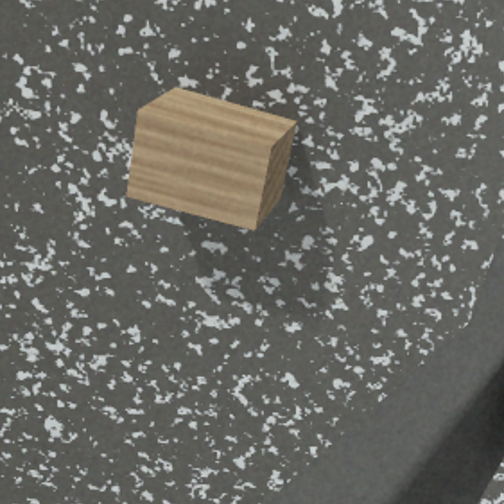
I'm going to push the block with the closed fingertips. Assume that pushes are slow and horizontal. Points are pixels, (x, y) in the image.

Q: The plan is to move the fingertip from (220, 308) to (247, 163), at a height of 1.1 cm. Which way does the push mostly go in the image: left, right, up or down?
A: up

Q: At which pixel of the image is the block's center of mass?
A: (214, 157)

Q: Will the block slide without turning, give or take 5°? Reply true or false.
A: false
